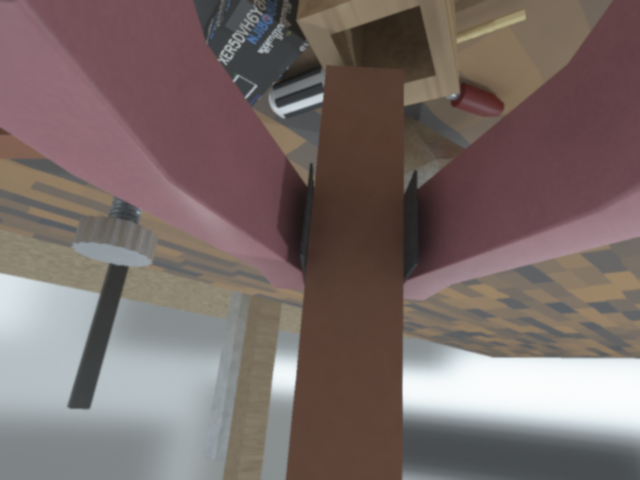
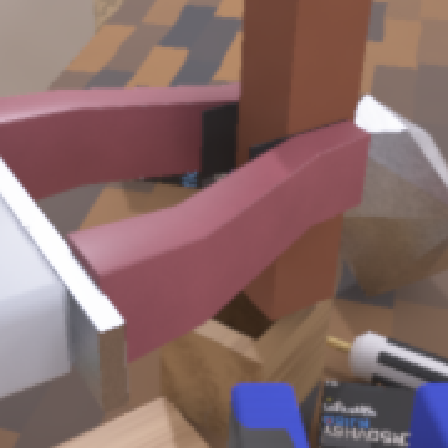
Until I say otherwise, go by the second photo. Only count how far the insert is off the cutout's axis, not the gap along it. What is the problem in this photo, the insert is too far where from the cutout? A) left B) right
B
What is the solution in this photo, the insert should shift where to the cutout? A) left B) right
A
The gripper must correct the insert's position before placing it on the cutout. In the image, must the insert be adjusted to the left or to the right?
To the left
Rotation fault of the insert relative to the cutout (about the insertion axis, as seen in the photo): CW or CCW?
CW
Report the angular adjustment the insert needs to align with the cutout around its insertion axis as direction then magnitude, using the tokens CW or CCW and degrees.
CCW 25
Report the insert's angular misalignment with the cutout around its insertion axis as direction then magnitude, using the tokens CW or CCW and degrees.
CW 25
